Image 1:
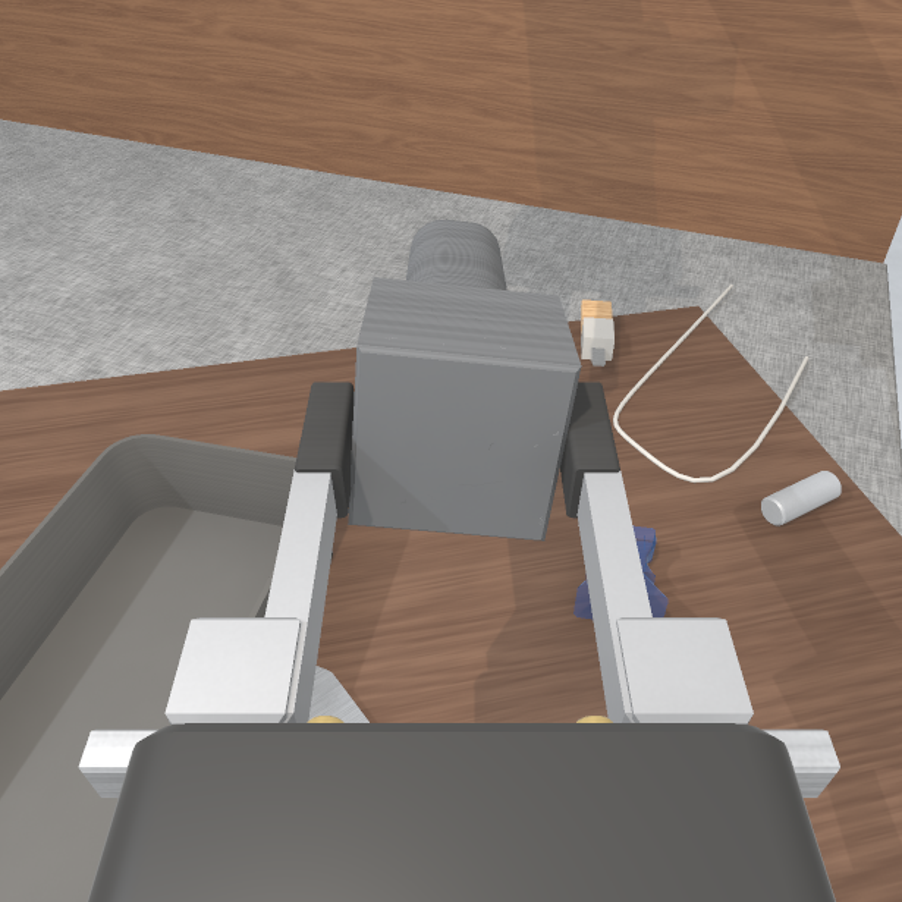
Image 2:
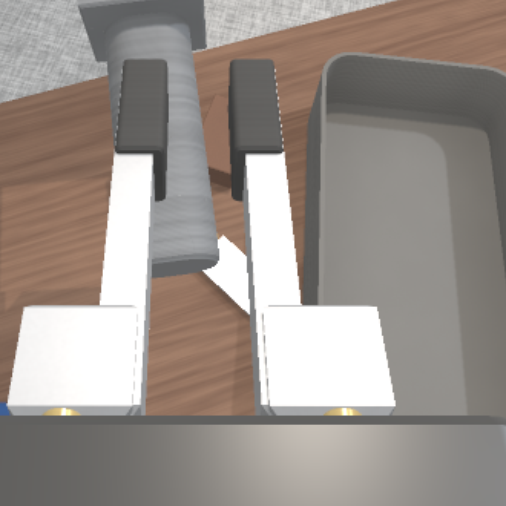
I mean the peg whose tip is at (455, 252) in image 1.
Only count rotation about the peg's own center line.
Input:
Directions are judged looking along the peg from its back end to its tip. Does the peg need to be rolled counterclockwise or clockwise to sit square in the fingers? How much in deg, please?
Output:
6.0 degrees counterclockwise
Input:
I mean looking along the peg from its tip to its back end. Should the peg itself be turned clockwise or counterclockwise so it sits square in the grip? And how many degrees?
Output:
6.0 degrees clockwise
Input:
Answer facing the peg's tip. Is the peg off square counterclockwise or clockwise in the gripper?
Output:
Counterclockwise
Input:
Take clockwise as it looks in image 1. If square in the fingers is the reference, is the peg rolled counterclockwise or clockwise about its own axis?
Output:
Clockwise
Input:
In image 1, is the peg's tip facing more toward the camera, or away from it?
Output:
Away
